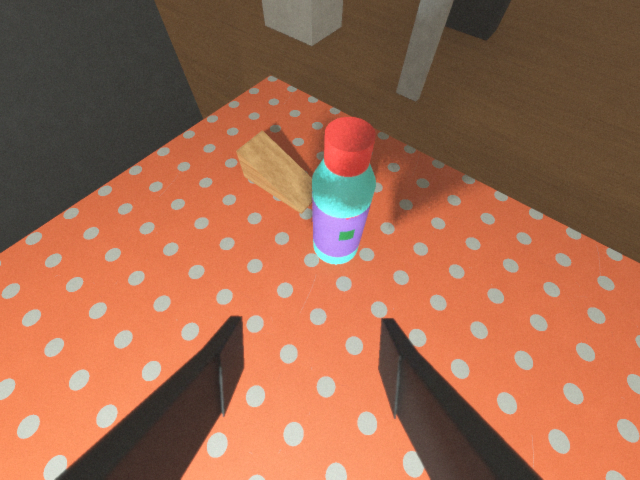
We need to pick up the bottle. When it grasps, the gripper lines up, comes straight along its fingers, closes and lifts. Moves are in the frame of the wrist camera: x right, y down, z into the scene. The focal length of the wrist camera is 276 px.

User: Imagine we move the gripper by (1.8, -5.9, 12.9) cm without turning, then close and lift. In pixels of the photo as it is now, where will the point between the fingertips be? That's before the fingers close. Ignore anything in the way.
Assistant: (336, 219)

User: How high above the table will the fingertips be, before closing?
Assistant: 3.3 cm

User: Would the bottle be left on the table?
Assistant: No

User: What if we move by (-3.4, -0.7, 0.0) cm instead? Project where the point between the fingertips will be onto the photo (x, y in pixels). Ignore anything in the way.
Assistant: (226, 324)

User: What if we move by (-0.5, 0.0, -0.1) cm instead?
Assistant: (299, 343)

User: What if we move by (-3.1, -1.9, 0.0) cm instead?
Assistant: (233, 295)

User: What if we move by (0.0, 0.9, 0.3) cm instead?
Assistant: (311, 363)
